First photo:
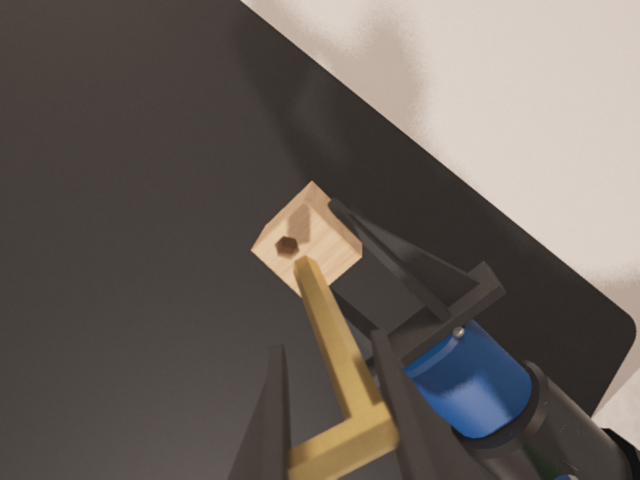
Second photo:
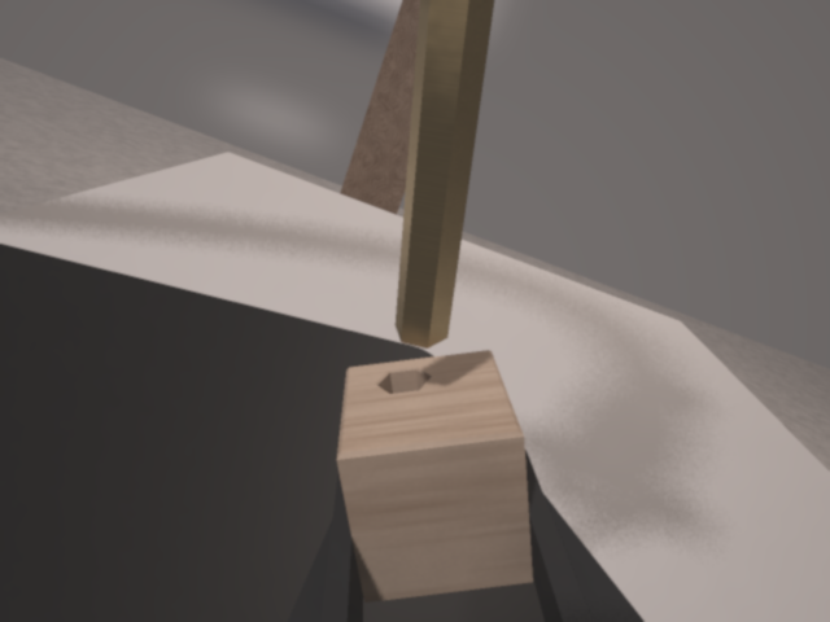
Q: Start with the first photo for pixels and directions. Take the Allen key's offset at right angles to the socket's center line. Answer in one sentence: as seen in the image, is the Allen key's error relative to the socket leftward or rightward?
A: Its error is rightward.

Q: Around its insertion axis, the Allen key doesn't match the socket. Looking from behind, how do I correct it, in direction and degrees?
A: Counter-clockwise by 20°

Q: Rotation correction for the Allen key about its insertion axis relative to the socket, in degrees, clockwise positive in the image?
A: -20

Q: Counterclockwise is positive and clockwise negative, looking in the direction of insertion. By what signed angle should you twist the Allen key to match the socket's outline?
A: +20°

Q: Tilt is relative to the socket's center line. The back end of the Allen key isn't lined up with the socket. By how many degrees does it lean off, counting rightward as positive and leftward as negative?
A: +16°
